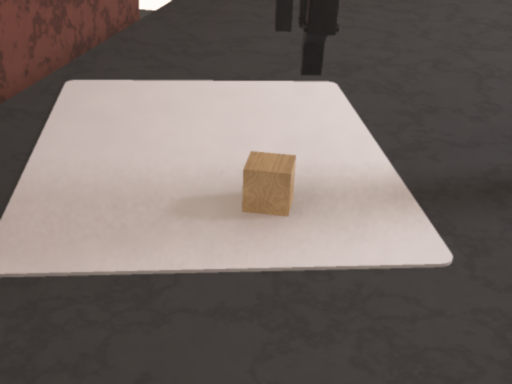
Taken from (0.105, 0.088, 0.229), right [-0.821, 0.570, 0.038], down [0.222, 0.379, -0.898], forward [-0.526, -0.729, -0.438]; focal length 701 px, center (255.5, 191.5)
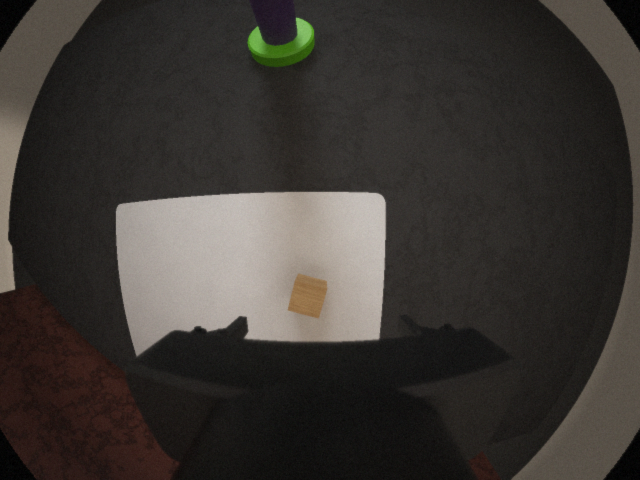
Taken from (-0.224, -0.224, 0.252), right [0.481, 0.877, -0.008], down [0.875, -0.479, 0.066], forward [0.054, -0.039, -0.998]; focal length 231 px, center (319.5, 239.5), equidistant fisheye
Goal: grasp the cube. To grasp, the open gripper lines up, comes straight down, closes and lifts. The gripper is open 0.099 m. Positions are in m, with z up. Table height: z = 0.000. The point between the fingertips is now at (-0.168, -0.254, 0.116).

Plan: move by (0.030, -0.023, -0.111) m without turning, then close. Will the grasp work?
No

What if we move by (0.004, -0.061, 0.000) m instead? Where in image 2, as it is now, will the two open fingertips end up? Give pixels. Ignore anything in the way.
(191, 354) and (319, 367)

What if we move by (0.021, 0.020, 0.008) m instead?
(288, 345) and (438, 336)
